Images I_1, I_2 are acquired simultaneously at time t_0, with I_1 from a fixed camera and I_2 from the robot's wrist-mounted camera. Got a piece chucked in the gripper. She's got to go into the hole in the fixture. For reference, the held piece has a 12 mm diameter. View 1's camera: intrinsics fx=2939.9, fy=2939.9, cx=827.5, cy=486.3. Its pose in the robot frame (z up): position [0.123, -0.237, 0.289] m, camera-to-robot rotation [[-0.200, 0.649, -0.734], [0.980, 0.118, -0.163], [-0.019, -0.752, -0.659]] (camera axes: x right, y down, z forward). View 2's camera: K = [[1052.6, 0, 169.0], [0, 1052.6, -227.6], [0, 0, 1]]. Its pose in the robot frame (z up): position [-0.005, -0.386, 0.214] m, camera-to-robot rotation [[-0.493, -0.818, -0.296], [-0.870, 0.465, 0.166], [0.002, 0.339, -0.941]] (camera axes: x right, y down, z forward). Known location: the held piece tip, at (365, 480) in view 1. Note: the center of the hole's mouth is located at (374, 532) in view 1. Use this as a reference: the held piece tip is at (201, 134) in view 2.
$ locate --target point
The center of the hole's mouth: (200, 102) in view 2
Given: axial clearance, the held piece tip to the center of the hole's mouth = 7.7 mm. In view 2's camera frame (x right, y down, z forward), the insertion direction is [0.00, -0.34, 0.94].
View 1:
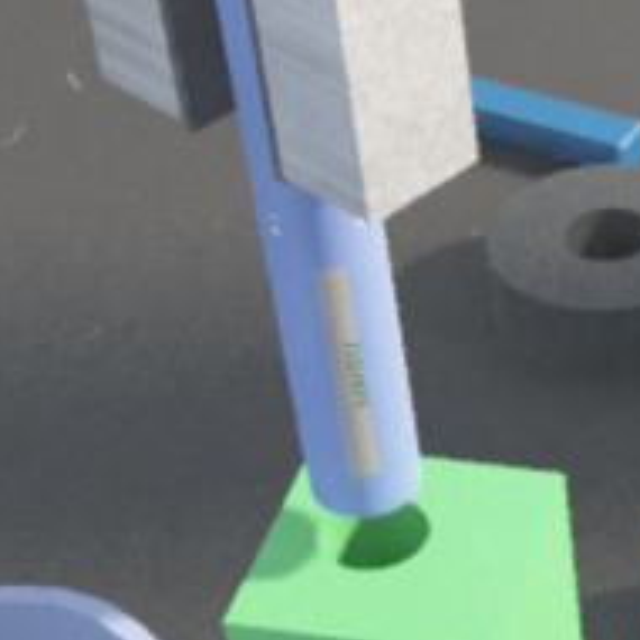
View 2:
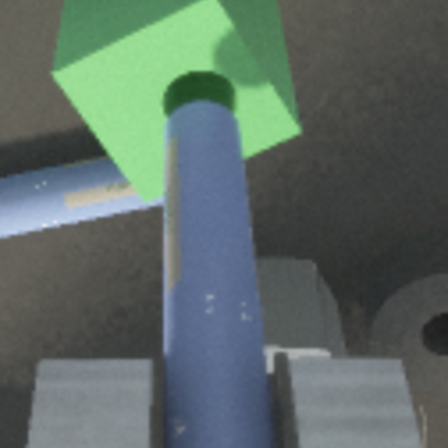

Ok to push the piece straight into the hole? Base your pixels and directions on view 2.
Yes. It's lined up and straight, so slide it straight in.
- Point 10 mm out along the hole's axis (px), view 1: (363, 463)
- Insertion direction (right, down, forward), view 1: [0.02, 0.75, 0.66]
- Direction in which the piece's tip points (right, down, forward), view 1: [0.03, 0.75, 0.66]
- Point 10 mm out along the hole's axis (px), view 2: (202, 144)
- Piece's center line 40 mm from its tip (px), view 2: (214, 357)
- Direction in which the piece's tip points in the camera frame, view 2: [-0.01, -0.33, 0.94]
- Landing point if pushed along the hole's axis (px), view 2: (200, 102)
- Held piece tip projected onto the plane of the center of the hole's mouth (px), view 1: (374, 533)
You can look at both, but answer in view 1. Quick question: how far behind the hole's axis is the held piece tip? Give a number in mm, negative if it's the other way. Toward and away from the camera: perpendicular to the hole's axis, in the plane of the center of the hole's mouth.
0.0
